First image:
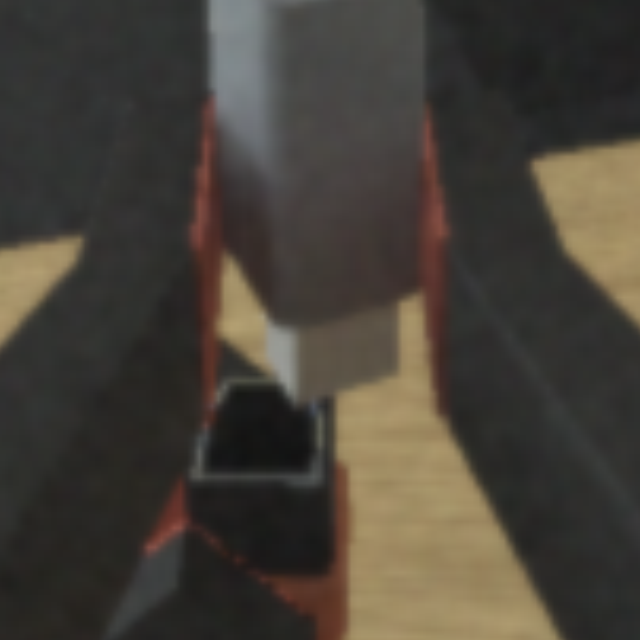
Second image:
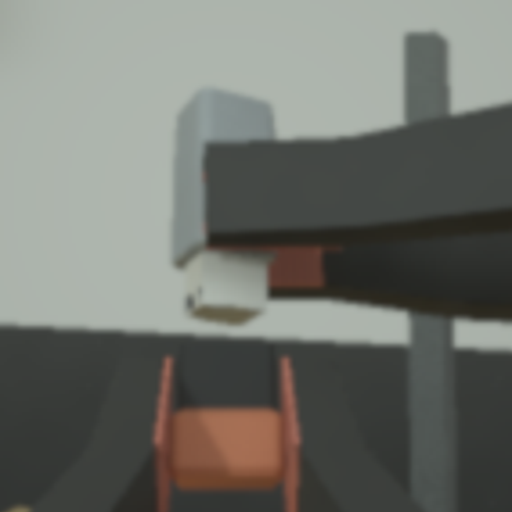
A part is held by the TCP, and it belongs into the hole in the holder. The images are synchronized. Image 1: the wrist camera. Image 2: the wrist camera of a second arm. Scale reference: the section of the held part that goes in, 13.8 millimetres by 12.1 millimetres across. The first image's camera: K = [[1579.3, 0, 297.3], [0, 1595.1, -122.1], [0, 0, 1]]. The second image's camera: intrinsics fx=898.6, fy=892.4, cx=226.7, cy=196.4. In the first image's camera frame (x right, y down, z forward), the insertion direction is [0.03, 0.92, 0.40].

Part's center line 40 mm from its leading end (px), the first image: [314, 32]
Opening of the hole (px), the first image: [261, 429]
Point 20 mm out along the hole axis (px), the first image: [255, 284]

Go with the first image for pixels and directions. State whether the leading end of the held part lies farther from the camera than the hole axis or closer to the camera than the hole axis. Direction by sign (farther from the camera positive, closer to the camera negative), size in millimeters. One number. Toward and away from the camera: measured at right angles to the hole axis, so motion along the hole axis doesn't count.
0.0

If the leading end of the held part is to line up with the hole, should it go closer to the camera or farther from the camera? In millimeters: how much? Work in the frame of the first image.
0.0 mm
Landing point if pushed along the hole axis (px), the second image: [223, 364]
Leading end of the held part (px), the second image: [223, 315]
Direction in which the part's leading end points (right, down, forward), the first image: [0.03, 0.92, 0.40]
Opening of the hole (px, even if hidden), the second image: [227, 354]
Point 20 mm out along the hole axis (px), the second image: [227, 259]

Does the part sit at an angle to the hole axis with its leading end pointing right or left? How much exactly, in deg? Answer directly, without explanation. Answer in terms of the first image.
0°
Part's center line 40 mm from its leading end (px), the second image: [224, 145]
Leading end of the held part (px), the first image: [323, 352]

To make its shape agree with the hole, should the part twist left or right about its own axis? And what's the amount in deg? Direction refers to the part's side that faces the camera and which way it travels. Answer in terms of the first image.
Left, 26°

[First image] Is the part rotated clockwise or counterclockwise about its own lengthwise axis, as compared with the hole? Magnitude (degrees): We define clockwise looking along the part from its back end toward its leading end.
Counterclockwise, 26°
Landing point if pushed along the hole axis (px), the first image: [324, 426]
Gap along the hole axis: 10.4 mm

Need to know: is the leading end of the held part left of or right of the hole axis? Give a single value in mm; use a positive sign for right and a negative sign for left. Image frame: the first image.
7.2

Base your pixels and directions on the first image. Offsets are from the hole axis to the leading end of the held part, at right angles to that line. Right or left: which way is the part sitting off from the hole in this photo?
right
